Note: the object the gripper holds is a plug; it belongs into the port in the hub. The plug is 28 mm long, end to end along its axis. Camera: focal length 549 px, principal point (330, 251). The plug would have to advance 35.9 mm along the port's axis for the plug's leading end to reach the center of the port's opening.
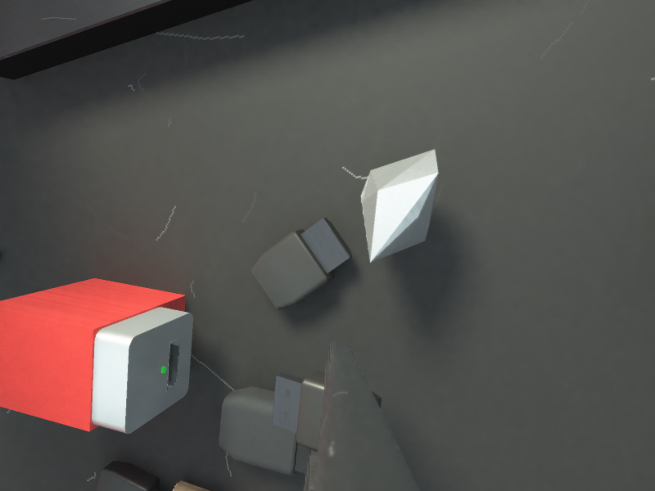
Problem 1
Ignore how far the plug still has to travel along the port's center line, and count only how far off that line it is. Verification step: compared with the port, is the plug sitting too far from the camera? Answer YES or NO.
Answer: NO
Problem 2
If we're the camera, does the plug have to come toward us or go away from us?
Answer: away from us
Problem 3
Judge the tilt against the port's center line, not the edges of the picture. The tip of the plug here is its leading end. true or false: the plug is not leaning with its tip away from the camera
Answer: false
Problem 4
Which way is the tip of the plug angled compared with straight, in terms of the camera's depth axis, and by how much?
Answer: Away from the camera, 9.6°
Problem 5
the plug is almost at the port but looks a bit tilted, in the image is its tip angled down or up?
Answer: its tip is angled up.
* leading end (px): (277, 396)
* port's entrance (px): (173, 364)
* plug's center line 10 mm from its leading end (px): (309, 407)
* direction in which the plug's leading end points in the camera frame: [-0.88, -0.17, 0.44]
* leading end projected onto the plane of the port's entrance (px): (162, 369)
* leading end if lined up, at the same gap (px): (285, 389)
